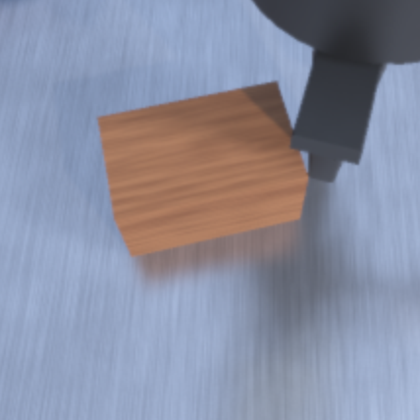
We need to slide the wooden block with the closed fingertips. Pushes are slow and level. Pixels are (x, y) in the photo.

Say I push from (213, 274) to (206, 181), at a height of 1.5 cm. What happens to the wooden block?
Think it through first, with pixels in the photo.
In the photo, it goes mostly up.
The center of mass is at (203, 170). Projected to the push's height, it's at (203, 175).
The push's line passes through the center of mass.
Pushing up, through the center of mass, slides it with almost no turn.
Answer: It slides along with almost no turn.
